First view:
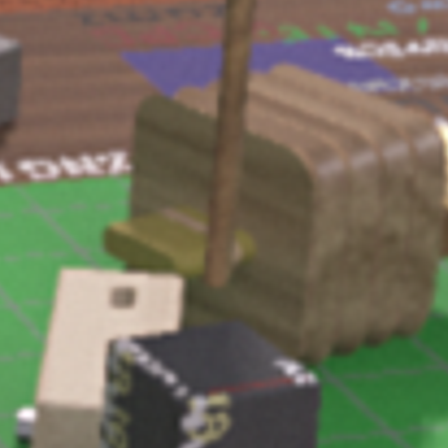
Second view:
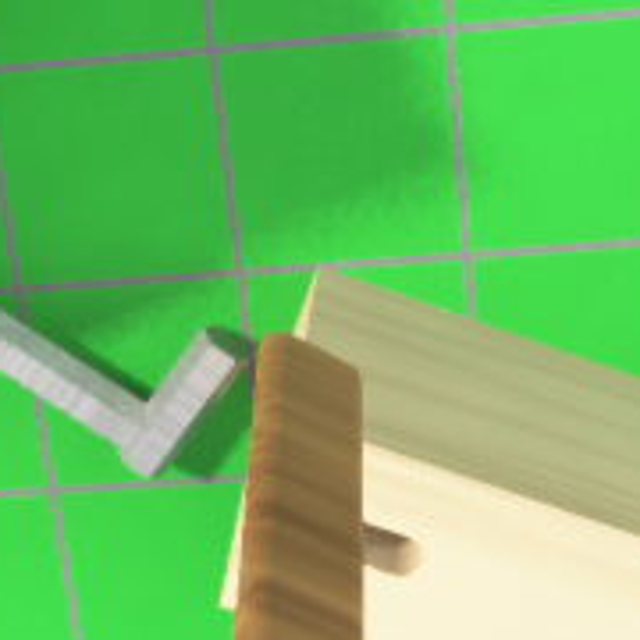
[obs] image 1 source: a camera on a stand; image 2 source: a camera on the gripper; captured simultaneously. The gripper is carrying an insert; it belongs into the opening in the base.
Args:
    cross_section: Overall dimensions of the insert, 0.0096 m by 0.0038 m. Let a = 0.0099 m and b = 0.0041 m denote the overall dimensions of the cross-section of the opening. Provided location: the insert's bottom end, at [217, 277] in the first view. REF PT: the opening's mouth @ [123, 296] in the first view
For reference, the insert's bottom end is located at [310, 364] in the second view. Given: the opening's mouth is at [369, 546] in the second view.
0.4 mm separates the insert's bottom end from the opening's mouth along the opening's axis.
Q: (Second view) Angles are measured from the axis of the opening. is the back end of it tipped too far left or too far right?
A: right
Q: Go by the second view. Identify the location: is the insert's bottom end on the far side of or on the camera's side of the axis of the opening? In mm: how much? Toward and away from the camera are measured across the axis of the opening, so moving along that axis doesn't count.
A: 16.9 mm to the camera's side
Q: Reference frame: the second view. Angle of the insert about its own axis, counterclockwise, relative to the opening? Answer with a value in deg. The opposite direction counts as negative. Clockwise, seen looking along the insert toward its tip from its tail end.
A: -10
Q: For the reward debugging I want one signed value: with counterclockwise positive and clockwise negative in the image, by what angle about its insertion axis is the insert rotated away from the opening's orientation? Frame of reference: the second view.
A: -10°
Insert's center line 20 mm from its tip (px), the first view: [227, 166]
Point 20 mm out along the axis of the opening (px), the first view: [130, 182]
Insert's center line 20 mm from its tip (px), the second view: [306, 468]
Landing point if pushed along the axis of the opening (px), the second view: [311, 362]
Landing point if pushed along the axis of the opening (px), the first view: [217, 279]
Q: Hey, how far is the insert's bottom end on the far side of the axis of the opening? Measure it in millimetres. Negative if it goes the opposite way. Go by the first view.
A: 10.5
